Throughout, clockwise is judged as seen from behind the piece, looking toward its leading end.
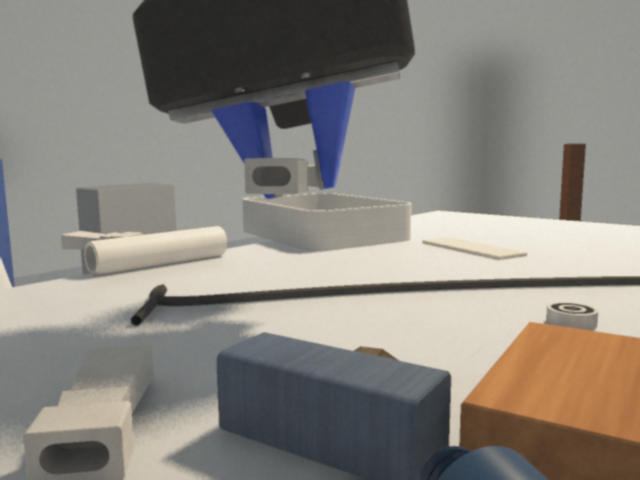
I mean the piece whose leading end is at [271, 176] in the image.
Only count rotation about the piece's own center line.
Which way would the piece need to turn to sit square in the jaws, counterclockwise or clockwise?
clockwise
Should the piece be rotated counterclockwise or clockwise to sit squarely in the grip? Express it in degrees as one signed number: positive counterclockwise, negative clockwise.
-10
